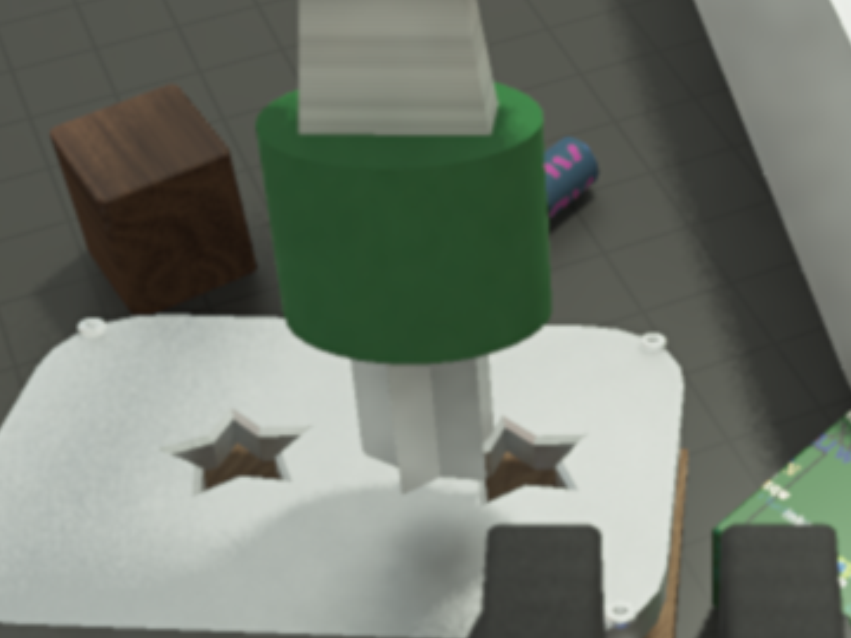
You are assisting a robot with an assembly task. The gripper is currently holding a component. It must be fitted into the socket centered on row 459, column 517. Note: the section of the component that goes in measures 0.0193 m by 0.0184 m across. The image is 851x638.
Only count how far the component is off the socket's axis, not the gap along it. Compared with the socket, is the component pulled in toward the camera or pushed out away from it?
Pulled in

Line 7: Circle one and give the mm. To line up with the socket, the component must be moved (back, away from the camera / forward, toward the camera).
Back, away from the camera, 9.7 mm

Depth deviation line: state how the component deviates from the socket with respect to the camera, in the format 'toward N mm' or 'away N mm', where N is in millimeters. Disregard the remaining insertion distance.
toward 9.7 mm

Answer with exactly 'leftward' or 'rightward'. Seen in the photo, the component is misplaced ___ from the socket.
leftward

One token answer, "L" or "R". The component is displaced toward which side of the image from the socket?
L
